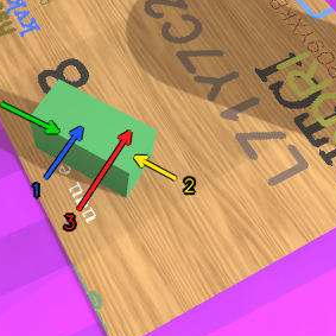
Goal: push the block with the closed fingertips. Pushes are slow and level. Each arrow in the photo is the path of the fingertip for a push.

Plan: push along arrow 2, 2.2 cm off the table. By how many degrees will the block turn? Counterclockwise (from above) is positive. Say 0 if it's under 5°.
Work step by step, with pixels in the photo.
The push goes from (174, 178) to (136, 157).
In the photo, it goes mostly left.
The center of mass is at (92, 139). Projected to the push's height, it's at (92, 133).
The push's line passes through the center of mass.
Pushing left, through the center of mass, slides it with almost no turn.
Answer: 0
